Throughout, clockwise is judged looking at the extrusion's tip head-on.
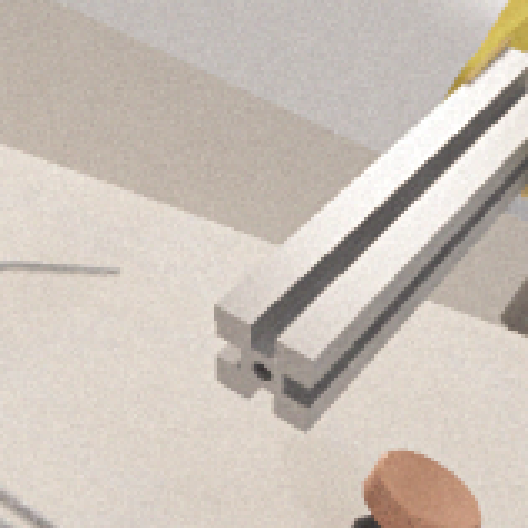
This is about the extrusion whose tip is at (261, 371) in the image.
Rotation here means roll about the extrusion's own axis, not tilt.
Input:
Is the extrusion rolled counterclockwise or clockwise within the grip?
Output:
counterclockwise

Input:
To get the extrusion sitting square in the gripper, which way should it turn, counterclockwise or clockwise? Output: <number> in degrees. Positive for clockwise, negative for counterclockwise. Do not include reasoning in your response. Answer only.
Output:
11
